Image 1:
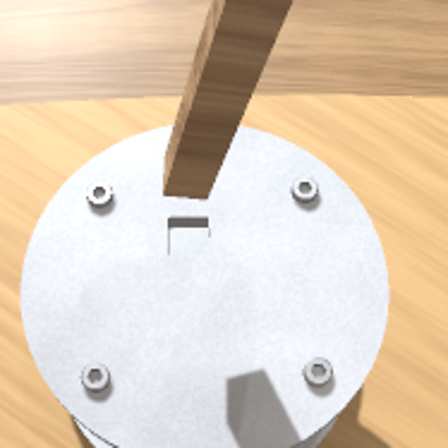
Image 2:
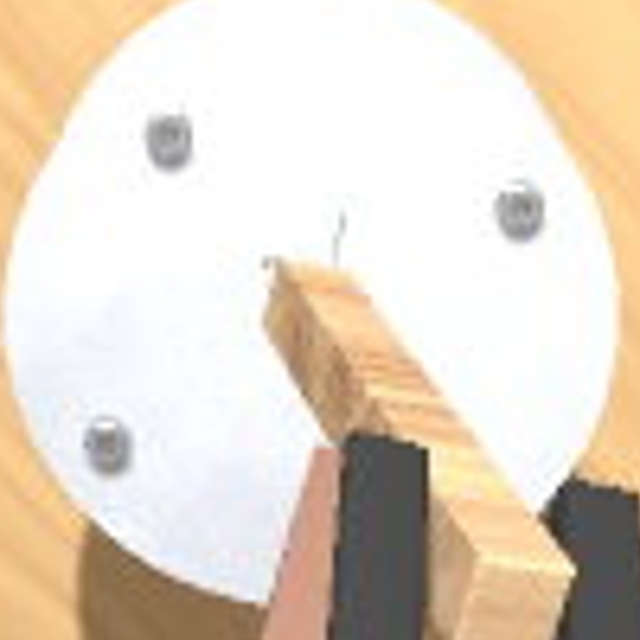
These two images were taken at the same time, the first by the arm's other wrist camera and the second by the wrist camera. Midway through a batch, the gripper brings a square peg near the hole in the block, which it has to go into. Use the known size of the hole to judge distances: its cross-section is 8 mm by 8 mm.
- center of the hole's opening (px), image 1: (188, 235)
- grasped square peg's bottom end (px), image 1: (185, 179)
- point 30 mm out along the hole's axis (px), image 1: (183, 156)
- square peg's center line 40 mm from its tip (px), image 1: (239, 29)
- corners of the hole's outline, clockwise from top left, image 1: (167, 217), (208, 216), (209, 254), (167, 255)
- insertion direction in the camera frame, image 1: [0.00, 0.29, 0.96]
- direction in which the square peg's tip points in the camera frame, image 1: [-0.19, 0.30, 0.94]
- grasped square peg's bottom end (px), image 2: (303, 296)
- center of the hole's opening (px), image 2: (303, 242)
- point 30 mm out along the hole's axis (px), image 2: (304, 316)
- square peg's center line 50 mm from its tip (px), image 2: (425, 478)
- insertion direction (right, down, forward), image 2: [-0.08, -0.11, 0.99]
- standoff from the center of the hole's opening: 22.5 mm
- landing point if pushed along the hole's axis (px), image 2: (303, 242)
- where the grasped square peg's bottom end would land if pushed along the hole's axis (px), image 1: (188, 235)
